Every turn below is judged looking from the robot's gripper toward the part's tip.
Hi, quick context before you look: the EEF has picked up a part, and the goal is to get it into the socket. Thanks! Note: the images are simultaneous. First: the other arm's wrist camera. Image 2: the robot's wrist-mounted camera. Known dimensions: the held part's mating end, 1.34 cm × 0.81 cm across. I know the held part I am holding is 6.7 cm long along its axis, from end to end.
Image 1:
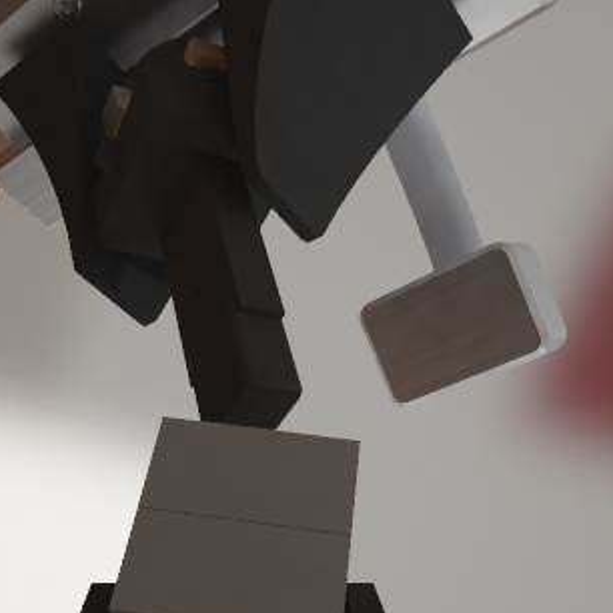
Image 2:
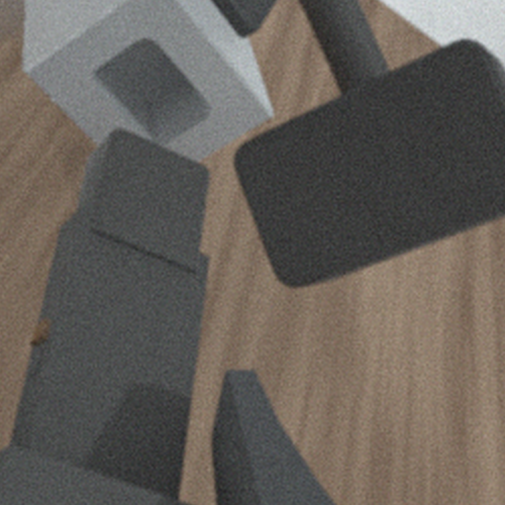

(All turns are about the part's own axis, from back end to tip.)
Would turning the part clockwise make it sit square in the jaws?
no
